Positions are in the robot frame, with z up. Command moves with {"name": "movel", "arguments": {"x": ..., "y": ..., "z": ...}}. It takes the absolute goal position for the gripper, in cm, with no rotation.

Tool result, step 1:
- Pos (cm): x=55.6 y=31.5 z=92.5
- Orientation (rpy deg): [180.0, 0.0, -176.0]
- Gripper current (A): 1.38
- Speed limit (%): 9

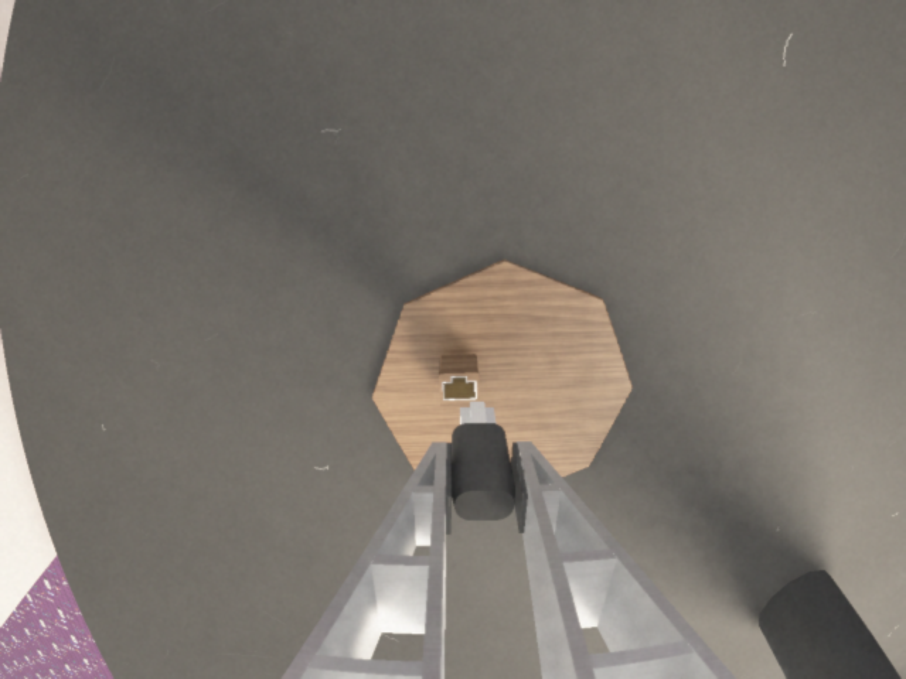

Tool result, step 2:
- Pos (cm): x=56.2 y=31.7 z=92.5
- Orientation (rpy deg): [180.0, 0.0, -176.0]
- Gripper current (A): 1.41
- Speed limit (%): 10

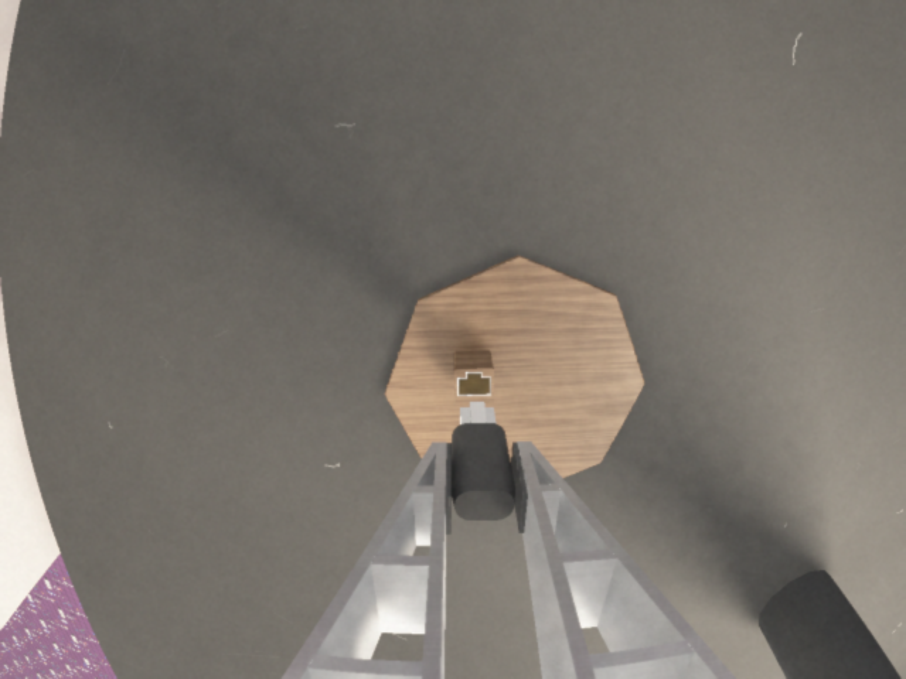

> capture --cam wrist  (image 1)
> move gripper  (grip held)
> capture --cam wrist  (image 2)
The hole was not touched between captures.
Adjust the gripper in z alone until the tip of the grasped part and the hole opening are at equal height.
{"name": "movel", "arguments": {"x": 56.2, "y": 31.7, "z": 91.0}}
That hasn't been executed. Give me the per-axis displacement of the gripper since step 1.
x=0.6 y=0.2 z=0.0
